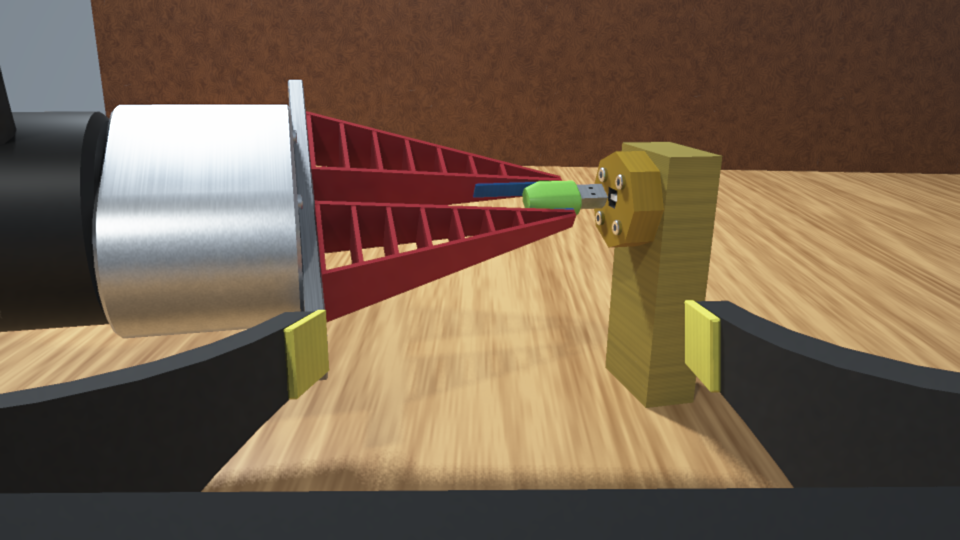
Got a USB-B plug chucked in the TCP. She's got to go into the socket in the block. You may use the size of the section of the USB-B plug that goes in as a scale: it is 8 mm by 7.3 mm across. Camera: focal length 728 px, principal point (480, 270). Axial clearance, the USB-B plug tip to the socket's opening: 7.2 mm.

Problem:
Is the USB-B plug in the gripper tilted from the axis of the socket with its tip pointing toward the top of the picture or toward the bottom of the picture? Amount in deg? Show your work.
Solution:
Tip at (602, 197)
30 mm back along its center line: (532, 199)
If it were straight, that would be at (532, 199)
The difference has a component of 0.0 px toward the top of the picture
At about 2.53 px/mm, that's 0.0 / 2.53 = 0.0 mm
Its tail end leans asin(0.0 / 30) = 0° that way
Answer: 0°

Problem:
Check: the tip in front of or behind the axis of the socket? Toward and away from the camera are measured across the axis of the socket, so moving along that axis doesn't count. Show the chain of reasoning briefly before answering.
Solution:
Tip at (602, 197), socket at (612, 198)
Gap along the axis ≈ 7.2 mm
Pushed straight in, it lands at (618, 196)
Its miss has a component of 6.5 px toward the viewer
Scale that way ≈ 1.05 px/mm
Offset = 6.5 / 1.05 = 6.2 mm
Answer: In front

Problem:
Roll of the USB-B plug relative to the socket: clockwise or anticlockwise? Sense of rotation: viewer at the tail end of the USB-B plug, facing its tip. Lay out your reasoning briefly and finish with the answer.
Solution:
Across its tip, its midline runs from (600, 203) to (605, 190)
Matched to the socket, that would run from (602, 205) to (603, 188)
So it's rolled about 32° clockwise
Answer: Clockwise

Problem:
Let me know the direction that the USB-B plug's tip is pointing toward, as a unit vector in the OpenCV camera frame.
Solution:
[0.97, -0.06, 0.25]

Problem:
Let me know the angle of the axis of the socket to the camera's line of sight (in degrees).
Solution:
65

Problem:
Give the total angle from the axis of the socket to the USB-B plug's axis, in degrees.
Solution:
0
